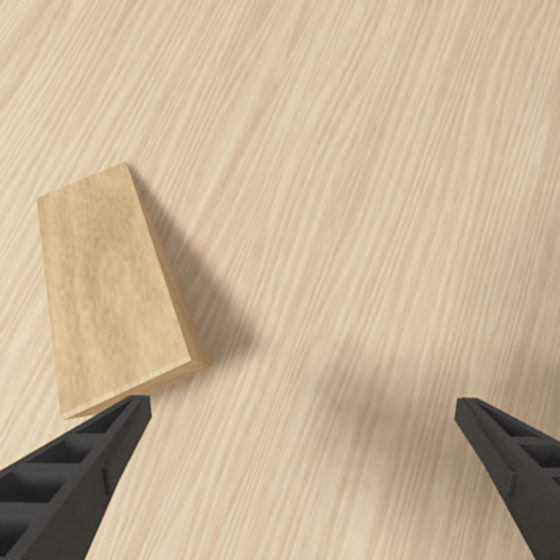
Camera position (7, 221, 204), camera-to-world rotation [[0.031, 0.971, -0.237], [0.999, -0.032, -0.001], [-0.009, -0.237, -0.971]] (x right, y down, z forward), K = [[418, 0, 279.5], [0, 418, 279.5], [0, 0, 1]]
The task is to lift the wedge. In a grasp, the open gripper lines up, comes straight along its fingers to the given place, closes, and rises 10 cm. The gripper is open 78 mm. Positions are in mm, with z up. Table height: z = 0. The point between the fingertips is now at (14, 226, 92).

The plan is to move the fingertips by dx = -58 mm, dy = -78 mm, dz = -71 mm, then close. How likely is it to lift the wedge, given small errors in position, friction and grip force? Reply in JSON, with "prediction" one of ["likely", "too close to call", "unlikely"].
{"prediction": "too close to call"}

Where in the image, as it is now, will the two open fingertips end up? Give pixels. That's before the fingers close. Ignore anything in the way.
(34, 271) and (205, 272)

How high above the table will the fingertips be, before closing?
21 mm

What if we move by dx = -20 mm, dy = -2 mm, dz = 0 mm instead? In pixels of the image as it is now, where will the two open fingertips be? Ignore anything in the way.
(146, 327) and (437, 329)

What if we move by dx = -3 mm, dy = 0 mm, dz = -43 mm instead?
(188, 390) and (405, 391)

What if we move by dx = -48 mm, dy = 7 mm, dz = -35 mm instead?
(204, 264) and (418, 265)

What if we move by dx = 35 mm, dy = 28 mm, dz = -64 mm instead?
(272, 490) and (475, 492)

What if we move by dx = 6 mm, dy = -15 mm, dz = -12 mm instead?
(112, 425) and (388, 428)

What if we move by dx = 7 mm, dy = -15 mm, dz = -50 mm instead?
(151, 420) and (362, 421)
